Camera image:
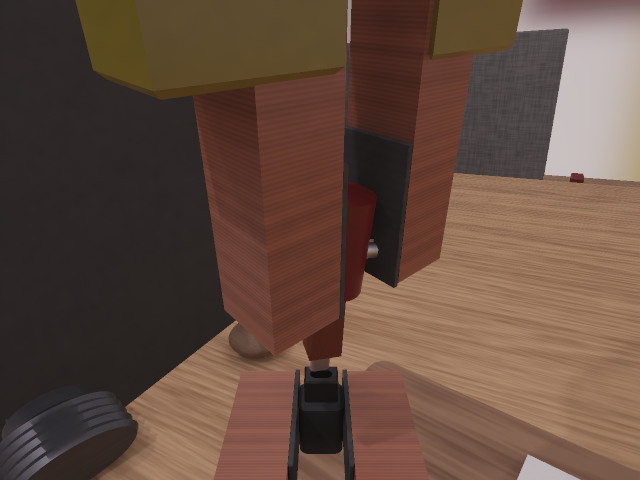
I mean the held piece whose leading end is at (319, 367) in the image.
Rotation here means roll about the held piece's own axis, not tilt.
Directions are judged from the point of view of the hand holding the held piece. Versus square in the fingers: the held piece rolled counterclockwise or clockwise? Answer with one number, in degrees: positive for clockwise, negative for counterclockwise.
25
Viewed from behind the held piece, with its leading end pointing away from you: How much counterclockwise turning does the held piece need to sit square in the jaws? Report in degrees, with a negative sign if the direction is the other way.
25
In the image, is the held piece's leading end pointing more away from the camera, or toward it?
Away
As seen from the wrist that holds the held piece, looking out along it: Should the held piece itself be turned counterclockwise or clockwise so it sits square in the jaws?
Counterclockwise
